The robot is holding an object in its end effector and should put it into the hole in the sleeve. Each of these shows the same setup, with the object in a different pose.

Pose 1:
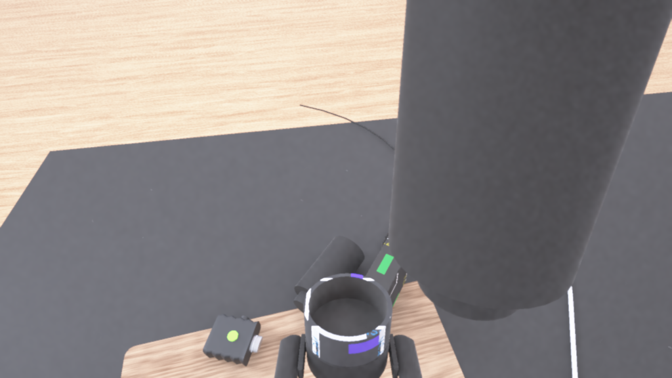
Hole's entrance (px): (347,303)
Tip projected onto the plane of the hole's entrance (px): (448,366)

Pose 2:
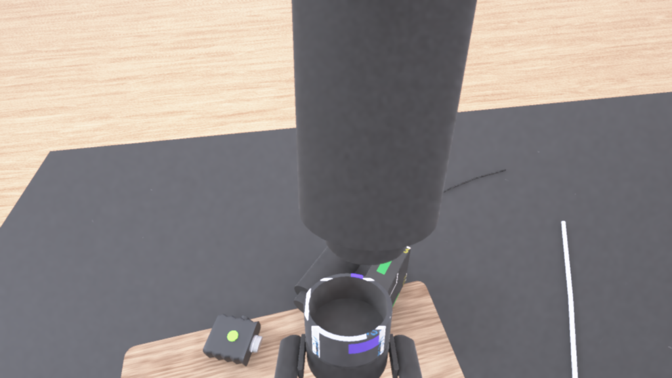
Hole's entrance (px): (347,303)
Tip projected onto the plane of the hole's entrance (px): (362,303)

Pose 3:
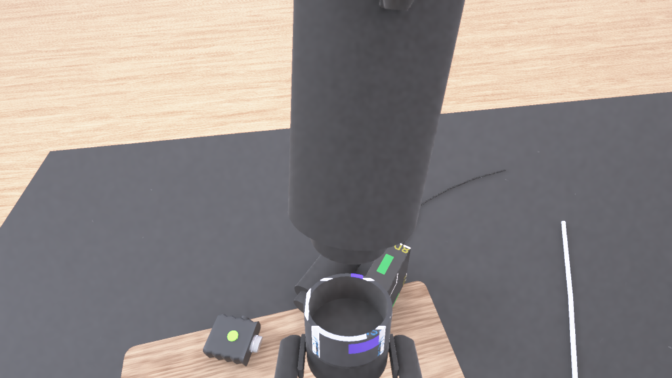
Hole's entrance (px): (347,303)
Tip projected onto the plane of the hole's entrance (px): (347,289)

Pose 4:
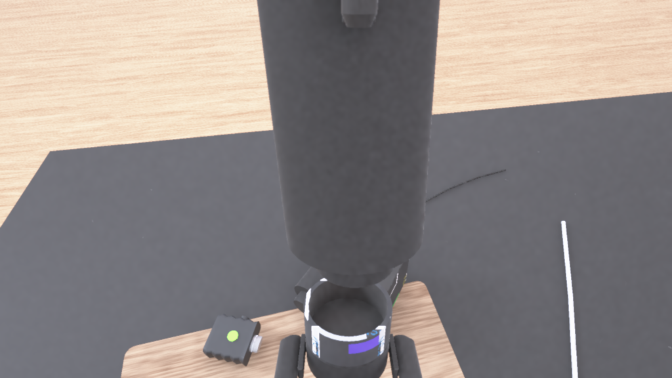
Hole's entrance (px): (347,303)
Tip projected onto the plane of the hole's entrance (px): (353,307)

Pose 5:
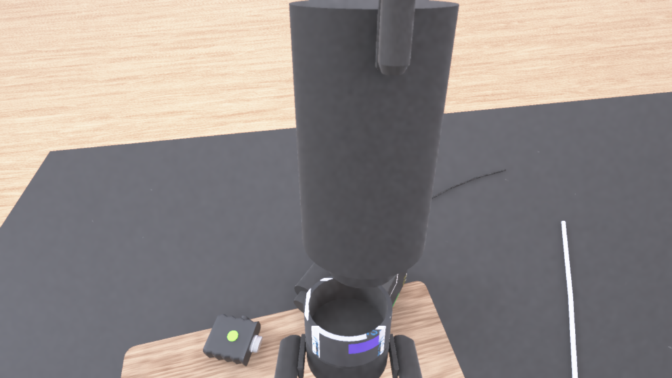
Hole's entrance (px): (347,303)
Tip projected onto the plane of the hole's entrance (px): (361,286)

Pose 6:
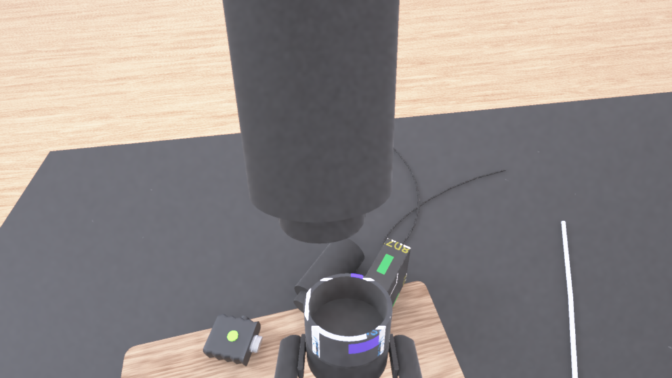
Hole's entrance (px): (347,303)
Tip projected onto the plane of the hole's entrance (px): (324,302)

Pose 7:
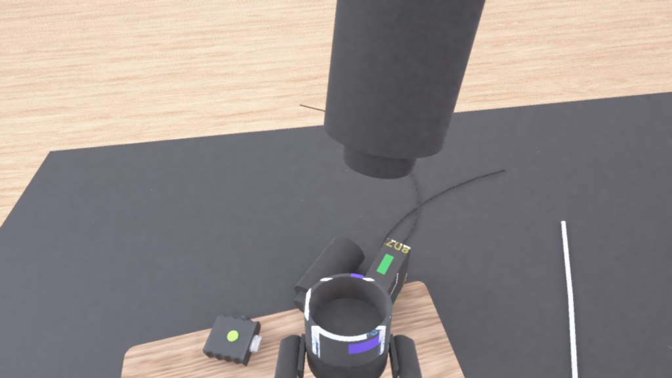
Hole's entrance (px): (347,303)
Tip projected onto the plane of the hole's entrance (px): (372,254)

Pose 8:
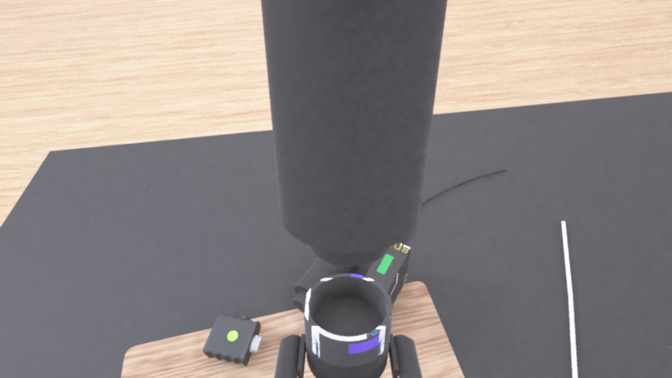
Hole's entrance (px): (347,303)
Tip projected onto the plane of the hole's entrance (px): (347,303)
